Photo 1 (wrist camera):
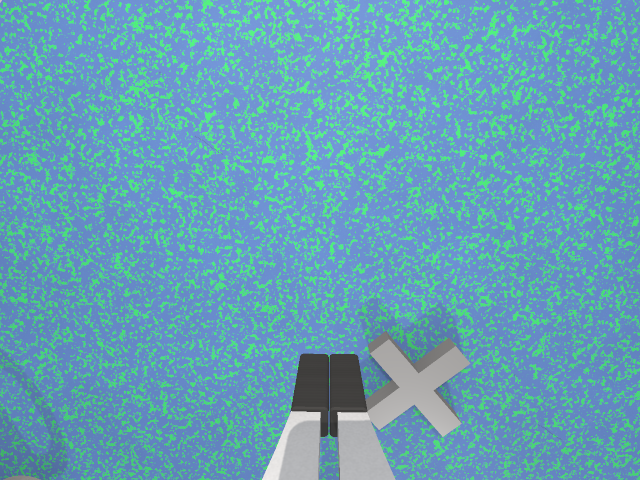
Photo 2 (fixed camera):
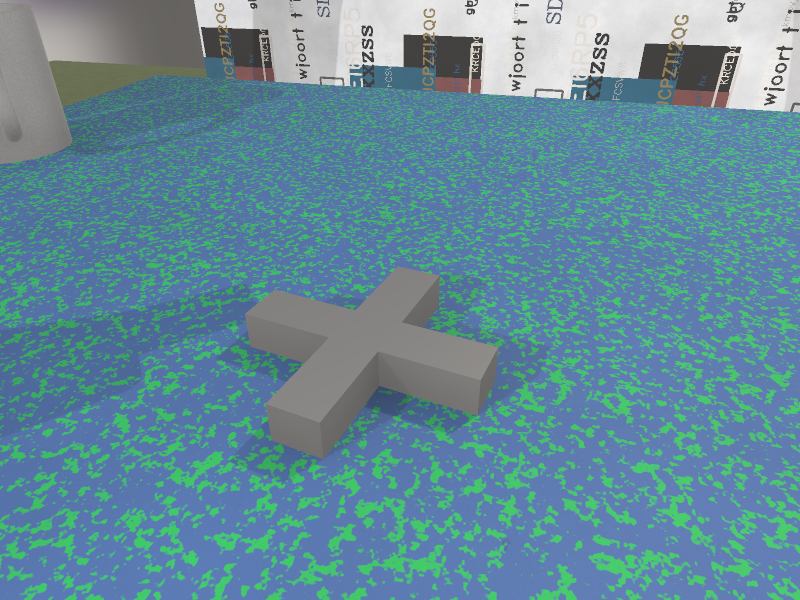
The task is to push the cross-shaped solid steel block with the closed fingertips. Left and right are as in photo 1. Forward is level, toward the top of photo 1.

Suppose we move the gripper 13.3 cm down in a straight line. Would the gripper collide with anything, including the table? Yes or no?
Yes
